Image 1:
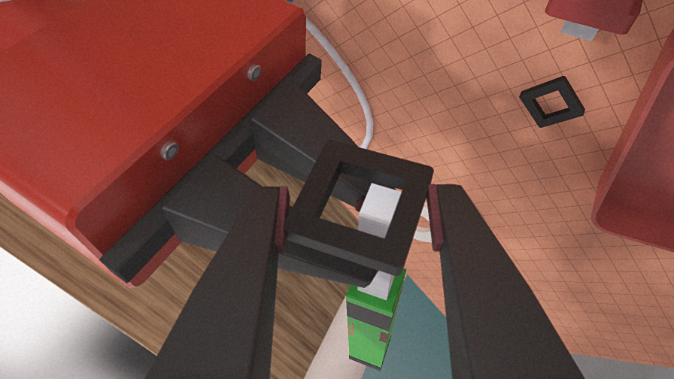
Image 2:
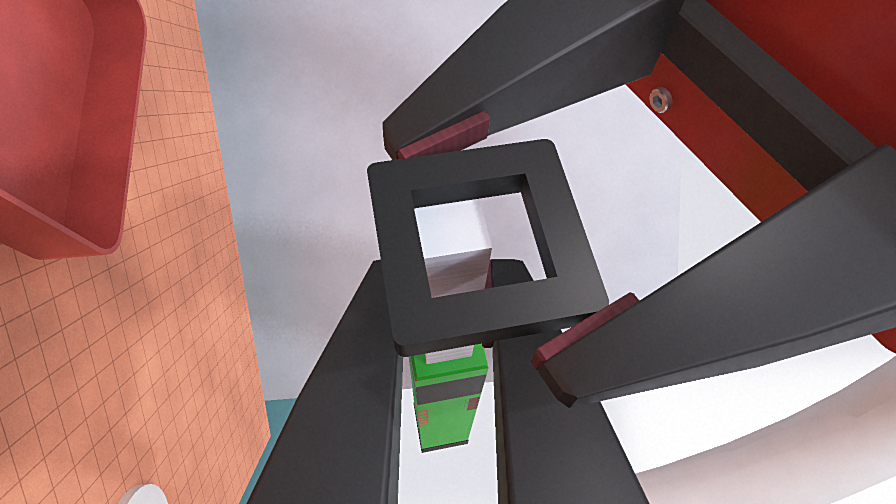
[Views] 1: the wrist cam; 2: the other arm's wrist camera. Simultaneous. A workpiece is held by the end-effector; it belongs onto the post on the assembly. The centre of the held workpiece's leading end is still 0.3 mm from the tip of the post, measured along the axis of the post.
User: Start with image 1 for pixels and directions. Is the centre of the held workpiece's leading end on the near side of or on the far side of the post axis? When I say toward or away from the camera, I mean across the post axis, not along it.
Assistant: Near side

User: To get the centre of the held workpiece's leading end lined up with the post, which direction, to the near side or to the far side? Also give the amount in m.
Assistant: Far side, 0.0015 m

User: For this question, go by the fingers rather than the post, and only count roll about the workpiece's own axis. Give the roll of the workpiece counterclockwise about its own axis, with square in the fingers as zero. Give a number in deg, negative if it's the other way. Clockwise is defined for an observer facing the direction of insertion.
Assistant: -20

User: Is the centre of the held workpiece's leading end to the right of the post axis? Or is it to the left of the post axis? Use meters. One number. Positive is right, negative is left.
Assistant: -0.0056
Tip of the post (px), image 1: (384, 204)
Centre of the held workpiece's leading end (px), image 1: (361, 208)
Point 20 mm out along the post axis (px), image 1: (390, 152)
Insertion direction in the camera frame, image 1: [0.04, 0.56, 0.83]
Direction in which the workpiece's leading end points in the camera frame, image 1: [0.05, 0.56, 0.83]
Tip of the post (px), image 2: (451, 223)
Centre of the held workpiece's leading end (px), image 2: (478, 248)
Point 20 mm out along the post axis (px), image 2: (456, 132)
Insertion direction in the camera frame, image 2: [-0.02, 0.48, 0.88]
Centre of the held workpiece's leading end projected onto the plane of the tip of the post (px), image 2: (478, 249)
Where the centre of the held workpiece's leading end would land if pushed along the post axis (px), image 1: (361, 208)
